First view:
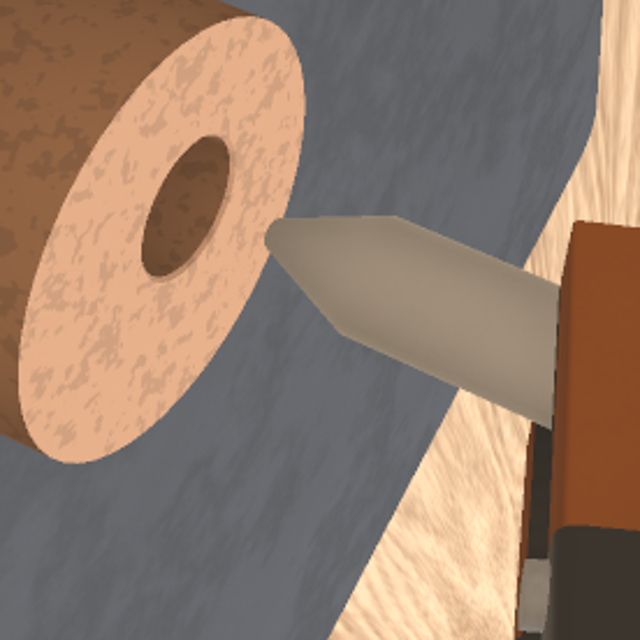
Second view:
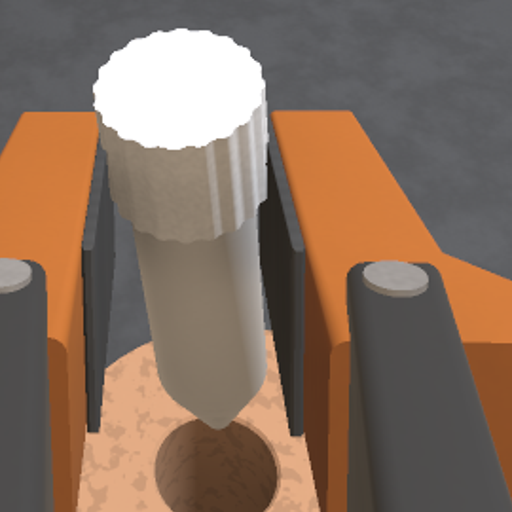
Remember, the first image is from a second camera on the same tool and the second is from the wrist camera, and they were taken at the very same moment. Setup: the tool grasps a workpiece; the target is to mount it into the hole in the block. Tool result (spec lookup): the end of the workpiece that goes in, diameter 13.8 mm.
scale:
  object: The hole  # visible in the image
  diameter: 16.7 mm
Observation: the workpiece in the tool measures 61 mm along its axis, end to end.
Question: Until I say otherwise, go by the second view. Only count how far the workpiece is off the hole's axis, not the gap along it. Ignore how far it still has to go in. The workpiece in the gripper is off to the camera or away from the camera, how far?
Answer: Away from the camera, 1.5 mm.

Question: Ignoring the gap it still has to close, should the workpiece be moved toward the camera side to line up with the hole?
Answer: Yes

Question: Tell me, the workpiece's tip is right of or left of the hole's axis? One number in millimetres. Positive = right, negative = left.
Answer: +0.2

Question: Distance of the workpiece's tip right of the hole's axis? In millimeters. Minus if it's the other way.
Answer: +0.2

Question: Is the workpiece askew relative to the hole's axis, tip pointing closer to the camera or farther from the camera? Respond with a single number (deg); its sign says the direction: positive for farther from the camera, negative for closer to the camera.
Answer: +5

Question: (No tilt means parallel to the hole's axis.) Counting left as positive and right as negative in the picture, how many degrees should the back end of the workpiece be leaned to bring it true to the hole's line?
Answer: -4°

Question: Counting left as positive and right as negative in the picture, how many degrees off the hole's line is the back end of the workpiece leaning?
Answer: 4°
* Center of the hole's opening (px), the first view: (190, 207)
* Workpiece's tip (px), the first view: (273, 233)
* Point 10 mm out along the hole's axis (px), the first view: (271, 242)
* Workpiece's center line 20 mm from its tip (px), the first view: (431, 302)
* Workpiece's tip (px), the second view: (218, 417)
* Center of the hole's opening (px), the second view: (215, 469)
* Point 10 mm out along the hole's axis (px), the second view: (216, 424)
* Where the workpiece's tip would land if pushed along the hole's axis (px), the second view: (217, 459)
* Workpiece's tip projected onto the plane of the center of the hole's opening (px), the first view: (198, 201)
